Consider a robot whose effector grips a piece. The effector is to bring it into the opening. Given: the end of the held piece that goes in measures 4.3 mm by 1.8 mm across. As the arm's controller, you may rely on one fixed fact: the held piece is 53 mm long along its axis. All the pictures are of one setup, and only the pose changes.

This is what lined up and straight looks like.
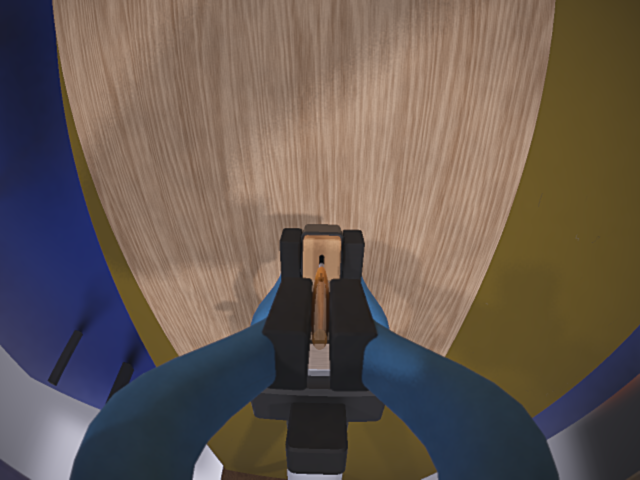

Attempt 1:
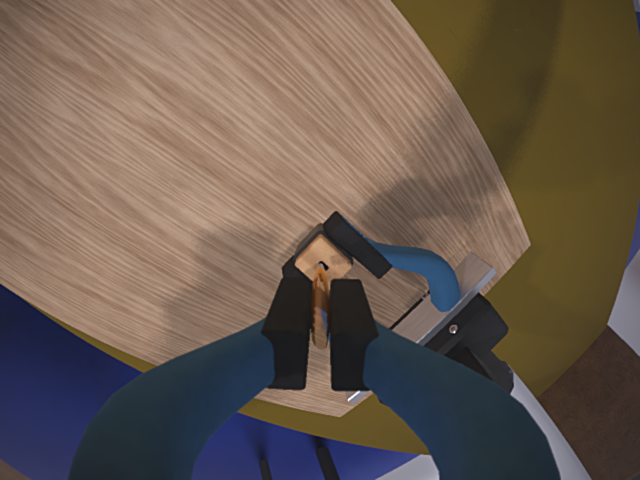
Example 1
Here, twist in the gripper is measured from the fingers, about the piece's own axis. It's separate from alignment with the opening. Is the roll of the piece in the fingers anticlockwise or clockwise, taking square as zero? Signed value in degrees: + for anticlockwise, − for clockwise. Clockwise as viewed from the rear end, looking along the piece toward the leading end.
+19
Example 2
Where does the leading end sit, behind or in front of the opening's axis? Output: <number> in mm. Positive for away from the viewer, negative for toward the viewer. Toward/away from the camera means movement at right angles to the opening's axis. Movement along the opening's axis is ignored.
-0.7
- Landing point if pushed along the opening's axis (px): (321, 264)
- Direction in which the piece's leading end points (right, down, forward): [0.01, -0.21, 0.98]

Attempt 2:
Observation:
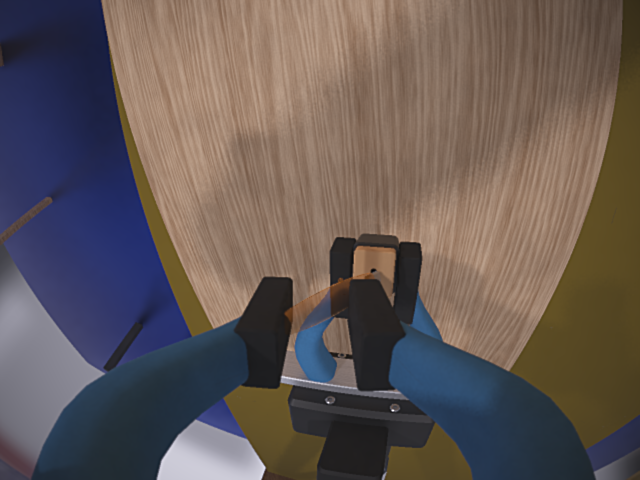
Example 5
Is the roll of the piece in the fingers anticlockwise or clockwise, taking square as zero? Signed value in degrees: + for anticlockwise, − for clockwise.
+17
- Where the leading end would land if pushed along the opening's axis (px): (378, 275)
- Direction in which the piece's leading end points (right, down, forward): [0.55, -0.12, 0.82]

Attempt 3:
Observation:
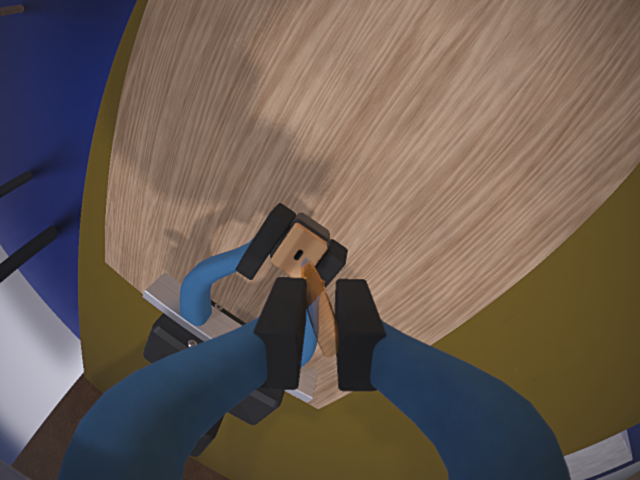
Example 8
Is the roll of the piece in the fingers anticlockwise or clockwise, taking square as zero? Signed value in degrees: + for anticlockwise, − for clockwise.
-32
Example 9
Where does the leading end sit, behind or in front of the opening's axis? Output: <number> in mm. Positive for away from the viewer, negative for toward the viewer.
+1.3
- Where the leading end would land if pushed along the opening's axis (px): (304, 259)
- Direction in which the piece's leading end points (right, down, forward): [-0.16, -0.30, 0.94]

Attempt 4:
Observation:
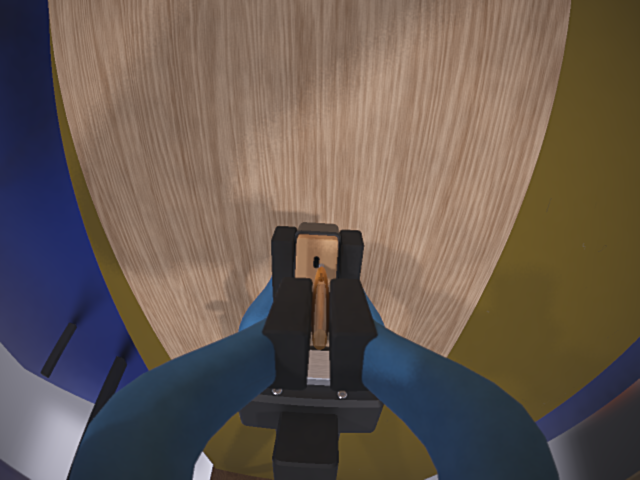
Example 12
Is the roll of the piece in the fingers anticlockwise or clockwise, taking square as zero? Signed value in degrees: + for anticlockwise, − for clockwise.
0
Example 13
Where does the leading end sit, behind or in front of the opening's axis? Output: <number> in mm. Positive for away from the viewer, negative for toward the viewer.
+2.3
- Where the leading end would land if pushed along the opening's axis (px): (321, 268)
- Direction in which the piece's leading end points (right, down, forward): [0.01, -0.21, 0.98]

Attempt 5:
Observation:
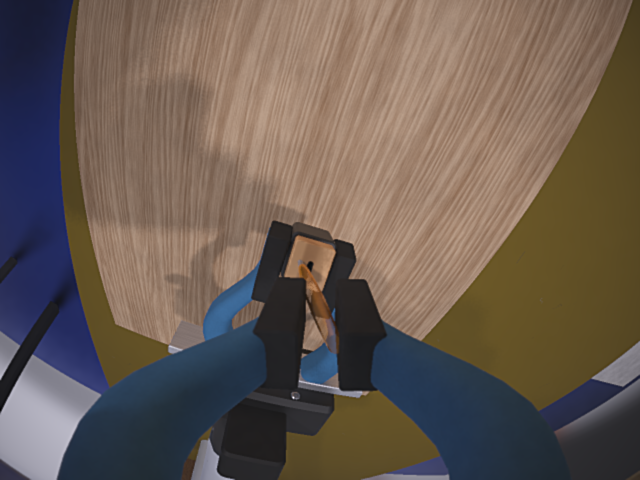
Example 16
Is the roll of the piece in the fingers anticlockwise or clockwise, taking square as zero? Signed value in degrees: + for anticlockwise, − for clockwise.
+14
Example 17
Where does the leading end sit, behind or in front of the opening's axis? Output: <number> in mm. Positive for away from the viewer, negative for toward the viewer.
-1.5
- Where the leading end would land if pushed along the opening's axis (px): (300, 264)
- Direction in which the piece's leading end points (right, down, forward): [-0.20, -0.27, 0.94]

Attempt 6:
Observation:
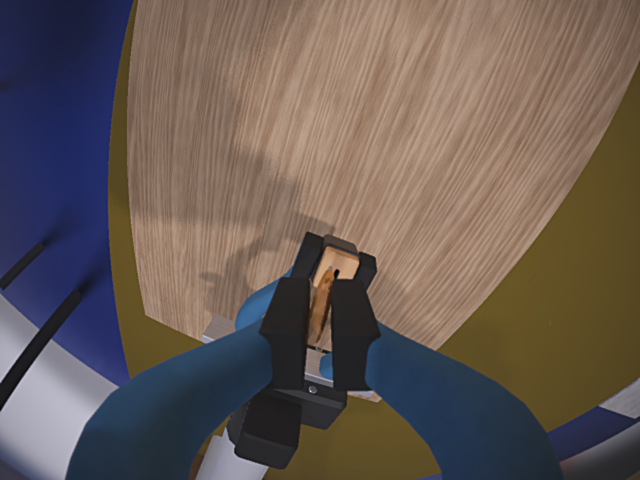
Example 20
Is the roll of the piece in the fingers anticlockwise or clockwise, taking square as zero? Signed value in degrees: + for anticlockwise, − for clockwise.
-23
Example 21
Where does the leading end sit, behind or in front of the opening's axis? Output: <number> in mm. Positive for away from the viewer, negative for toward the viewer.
-7.4
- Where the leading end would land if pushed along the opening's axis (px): (328, 258)
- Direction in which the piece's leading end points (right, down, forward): [0.09, -0.18, 0.98]

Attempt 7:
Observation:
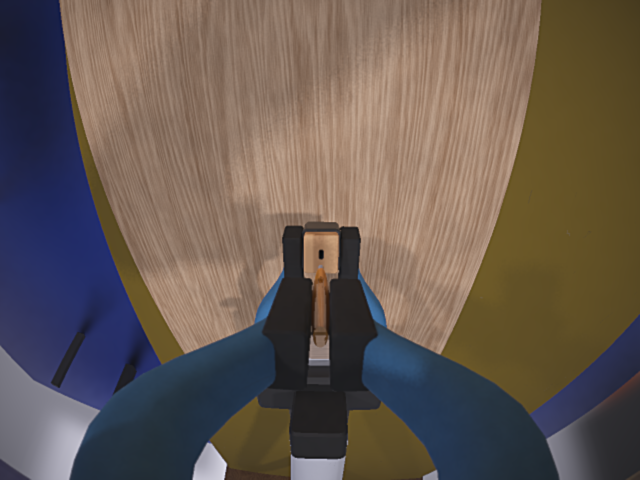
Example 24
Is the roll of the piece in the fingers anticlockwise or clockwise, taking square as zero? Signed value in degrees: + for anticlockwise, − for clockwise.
0
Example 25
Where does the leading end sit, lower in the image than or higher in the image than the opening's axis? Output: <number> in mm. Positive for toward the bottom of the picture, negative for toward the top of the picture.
0.0
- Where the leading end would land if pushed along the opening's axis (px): (321, 254)
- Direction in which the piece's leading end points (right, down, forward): [0.00, -0.19, 0.98]
